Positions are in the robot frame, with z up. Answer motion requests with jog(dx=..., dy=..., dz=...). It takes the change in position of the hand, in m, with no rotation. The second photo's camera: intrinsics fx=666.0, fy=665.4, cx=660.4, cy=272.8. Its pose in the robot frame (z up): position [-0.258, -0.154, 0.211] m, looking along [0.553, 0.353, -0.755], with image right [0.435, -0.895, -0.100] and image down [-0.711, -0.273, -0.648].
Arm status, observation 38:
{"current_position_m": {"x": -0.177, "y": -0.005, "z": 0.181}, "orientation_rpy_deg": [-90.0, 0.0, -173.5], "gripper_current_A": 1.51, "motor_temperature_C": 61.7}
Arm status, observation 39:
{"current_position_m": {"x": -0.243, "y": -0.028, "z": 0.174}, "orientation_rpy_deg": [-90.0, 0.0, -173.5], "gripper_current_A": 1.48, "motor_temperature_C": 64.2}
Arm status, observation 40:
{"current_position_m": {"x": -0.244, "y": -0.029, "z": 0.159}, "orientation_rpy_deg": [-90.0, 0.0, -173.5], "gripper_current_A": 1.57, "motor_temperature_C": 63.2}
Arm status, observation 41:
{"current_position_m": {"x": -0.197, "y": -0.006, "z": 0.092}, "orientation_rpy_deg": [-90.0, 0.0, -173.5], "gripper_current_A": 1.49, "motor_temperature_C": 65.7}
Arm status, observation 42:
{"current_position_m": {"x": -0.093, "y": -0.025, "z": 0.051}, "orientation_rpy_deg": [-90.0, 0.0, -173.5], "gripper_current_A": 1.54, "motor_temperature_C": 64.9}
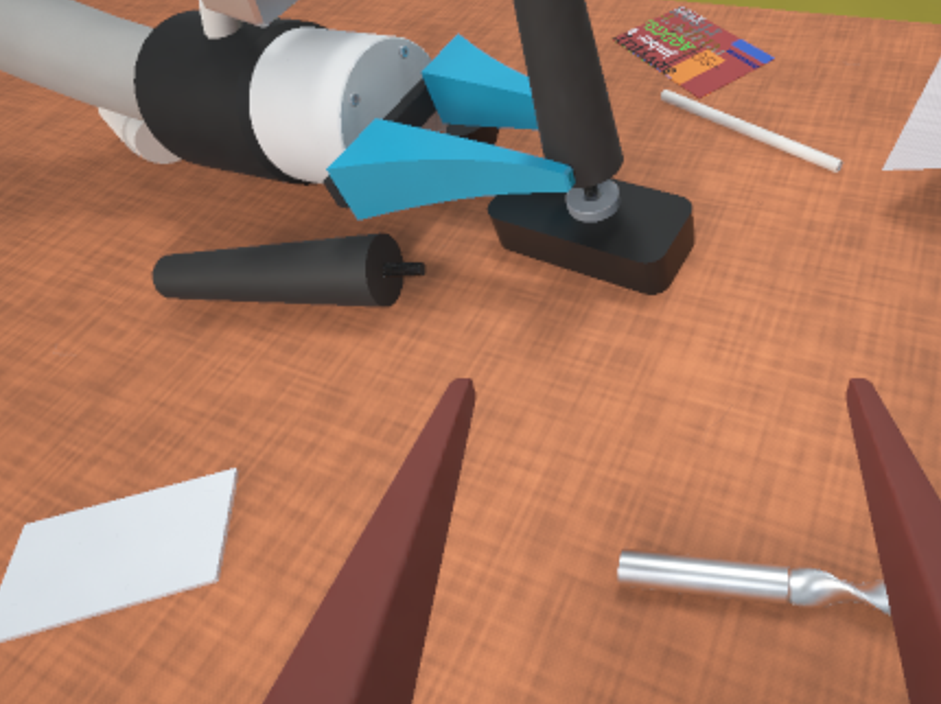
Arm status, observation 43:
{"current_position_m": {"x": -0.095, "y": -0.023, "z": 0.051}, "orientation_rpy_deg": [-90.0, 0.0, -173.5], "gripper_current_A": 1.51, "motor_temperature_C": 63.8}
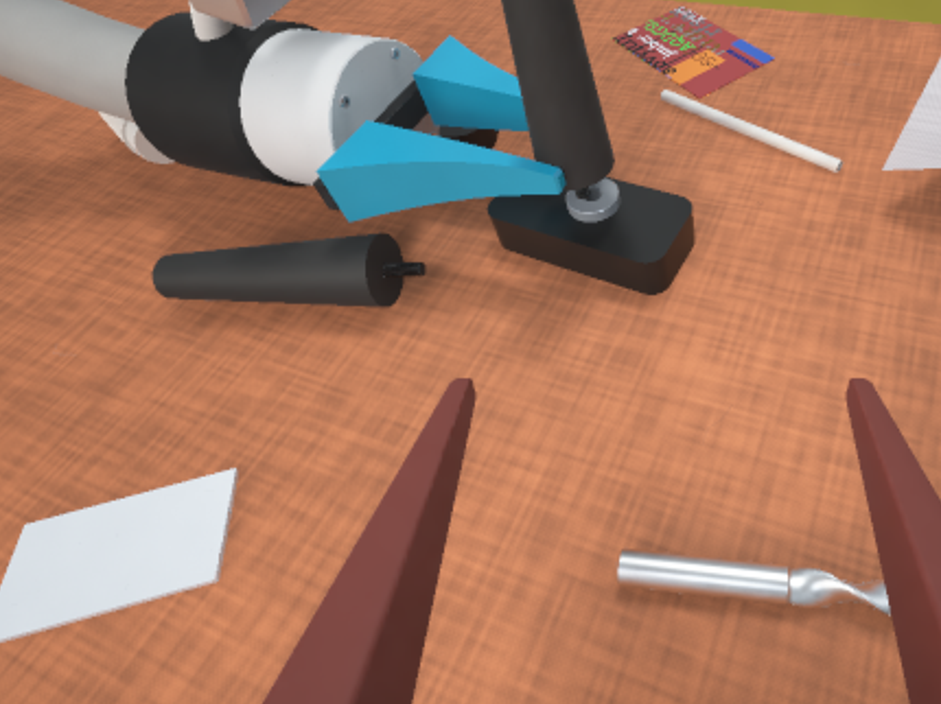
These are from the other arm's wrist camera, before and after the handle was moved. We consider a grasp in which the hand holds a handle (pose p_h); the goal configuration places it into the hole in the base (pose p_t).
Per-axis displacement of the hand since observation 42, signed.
{"x": -0.002, "y": 0.002, "z": 0.000}
